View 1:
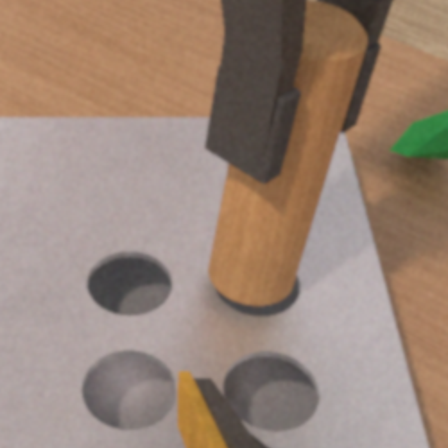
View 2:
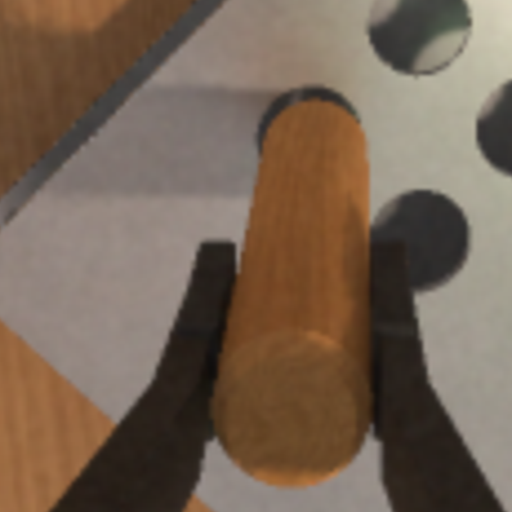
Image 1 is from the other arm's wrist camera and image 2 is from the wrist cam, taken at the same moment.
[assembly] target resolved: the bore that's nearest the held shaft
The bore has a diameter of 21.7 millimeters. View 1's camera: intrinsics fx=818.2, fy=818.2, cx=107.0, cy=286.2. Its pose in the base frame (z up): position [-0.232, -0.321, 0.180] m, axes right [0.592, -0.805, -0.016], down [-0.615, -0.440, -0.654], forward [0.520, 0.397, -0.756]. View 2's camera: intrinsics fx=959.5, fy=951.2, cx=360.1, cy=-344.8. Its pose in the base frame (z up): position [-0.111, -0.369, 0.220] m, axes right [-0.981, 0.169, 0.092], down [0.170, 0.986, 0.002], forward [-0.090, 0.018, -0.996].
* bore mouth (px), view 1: x=257, y=283
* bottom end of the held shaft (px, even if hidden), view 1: x=249, y=279
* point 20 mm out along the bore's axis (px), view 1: x=267, y=226
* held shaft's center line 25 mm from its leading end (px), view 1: x=268, y=203
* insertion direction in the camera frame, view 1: [0.02, 0.65, 0.76]
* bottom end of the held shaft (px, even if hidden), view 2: x=315, y=147
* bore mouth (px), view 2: x=309, y=138
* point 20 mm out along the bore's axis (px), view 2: x=313, y=192
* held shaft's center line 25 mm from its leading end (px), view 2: x=309, y=219
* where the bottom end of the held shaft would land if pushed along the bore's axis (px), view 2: x=315, y=145
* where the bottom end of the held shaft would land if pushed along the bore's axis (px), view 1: x=249, y=282
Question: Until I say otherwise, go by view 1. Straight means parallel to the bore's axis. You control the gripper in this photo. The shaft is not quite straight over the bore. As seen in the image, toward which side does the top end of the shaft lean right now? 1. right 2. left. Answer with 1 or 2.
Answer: 1
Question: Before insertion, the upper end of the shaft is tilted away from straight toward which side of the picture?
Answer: Right
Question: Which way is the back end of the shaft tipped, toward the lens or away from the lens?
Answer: Away from the lens
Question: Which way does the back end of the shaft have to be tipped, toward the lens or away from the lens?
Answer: Toward the lens
